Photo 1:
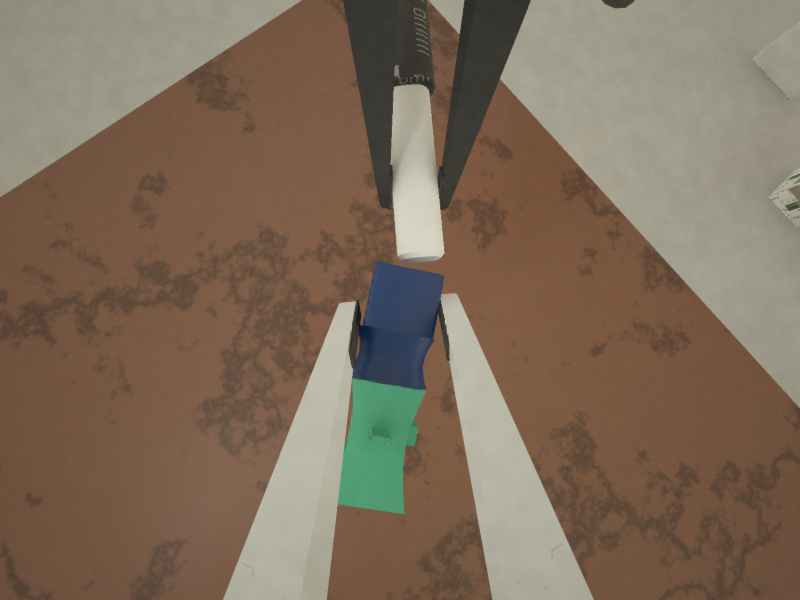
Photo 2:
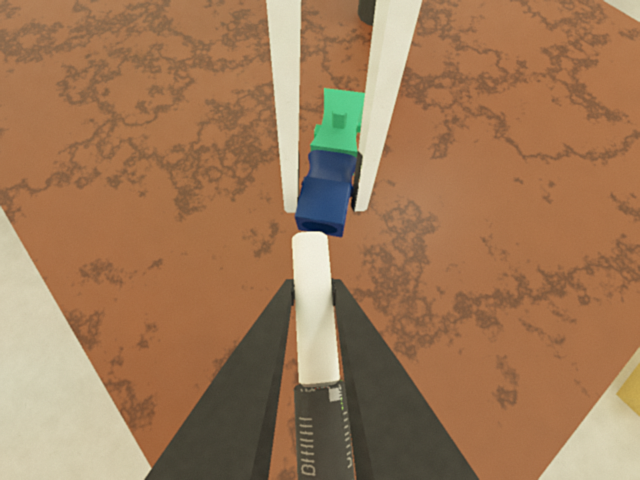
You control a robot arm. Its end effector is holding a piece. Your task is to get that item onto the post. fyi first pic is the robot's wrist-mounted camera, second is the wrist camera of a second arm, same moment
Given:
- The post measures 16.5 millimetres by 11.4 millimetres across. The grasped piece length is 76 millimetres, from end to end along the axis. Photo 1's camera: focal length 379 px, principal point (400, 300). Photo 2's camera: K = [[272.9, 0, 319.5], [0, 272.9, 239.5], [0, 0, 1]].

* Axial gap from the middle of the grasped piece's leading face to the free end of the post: 4.1 mm
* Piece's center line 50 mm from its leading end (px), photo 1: (380, 415)
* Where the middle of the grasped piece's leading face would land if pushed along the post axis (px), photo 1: (406, 261)
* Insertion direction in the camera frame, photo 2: [0.08, 0.95, -0.30]
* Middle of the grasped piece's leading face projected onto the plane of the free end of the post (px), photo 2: (320, 235)
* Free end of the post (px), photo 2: (309, 235)

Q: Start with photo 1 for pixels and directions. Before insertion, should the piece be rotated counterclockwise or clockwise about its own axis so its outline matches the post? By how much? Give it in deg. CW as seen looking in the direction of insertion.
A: Counterclockwise, 9 deg

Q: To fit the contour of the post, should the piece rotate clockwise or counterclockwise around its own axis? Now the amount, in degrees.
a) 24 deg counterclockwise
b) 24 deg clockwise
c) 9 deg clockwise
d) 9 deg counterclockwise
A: d

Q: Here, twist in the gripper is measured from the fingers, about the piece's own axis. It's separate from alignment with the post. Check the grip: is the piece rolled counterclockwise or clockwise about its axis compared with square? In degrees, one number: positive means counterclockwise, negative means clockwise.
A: -9
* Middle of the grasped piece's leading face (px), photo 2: (319, 227)
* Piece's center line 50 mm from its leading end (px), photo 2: (336, 143)

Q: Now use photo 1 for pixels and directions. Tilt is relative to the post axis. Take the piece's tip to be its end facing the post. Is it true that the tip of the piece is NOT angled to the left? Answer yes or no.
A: yes

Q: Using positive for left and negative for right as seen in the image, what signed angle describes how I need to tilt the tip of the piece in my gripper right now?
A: 15°
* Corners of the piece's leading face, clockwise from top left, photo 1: (376, 260), (445, 275), (434, 283), (373, 270)
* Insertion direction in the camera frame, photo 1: [-0.08, -0.99, 0.12]
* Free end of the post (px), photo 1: (421, 259)
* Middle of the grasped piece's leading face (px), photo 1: (407, 272)
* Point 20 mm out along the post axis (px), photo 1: (426, 315)

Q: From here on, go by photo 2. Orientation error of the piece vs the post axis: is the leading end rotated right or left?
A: Left

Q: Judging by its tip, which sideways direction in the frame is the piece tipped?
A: Left
